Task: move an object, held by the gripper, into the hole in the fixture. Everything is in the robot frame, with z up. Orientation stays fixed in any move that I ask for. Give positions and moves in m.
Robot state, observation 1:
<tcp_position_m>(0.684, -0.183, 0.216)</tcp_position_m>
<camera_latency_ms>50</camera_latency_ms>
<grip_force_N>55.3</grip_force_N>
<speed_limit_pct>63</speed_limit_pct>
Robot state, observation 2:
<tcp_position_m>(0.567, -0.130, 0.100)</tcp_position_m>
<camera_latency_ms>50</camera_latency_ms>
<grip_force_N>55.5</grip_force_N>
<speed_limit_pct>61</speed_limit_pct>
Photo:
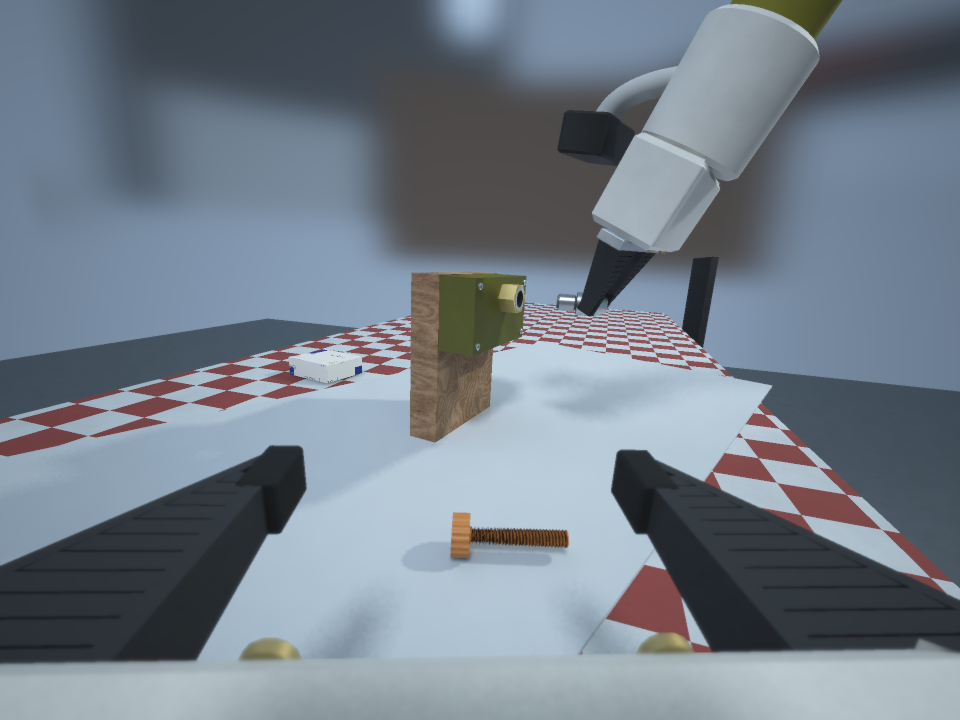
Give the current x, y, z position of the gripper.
(0.567, -0.130, 0.100)
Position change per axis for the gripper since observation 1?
(-0.117, 0.053, -0.116)
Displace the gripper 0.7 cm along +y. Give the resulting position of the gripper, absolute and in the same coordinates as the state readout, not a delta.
(0.567, -0.123, 0.100)
